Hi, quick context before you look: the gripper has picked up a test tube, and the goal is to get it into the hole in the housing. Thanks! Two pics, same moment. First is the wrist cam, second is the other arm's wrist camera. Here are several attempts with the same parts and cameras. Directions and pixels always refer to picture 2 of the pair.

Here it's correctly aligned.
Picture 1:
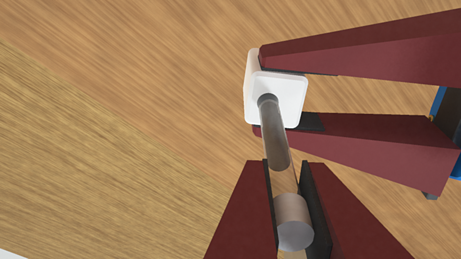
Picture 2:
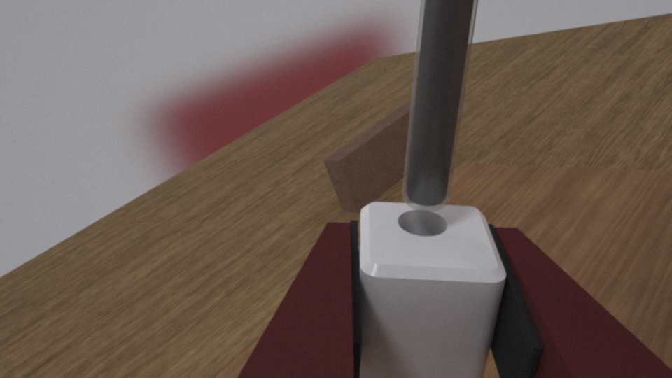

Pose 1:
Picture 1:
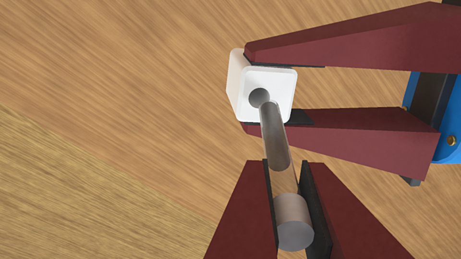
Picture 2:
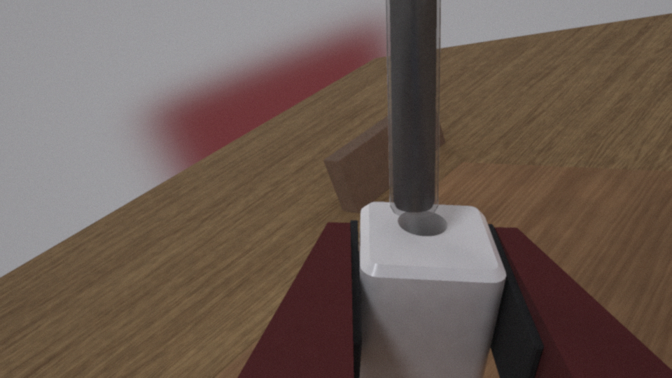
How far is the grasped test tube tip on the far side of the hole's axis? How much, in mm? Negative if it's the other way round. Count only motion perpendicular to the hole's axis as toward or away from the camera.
-3.6
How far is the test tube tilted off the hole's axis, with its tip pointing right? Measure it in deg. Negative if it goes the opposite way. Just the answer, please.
+6
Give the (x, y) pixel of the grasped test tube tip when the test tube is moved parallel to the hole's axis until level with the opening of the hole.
(411, 231)
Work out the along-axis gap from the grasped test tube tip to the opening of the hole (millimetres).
4.7

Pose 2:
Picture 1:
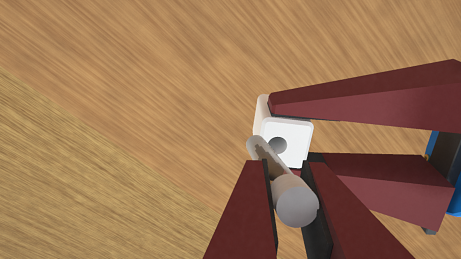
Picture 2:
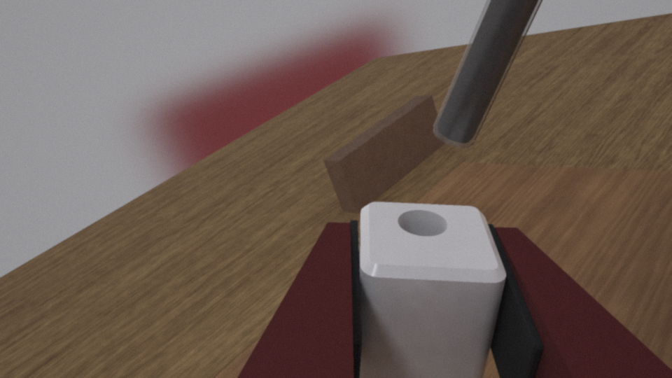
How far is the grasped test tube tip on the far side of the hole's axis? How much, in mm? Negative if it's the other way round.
+12.5
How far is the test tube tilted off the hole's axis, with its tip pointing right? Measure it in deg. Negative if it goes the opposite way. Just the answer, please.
-15
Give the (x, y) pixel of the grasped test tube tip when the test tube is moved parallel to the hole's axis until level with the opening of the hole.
(444, 193)
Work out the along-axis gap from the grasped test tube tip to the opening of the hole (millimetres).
12.5
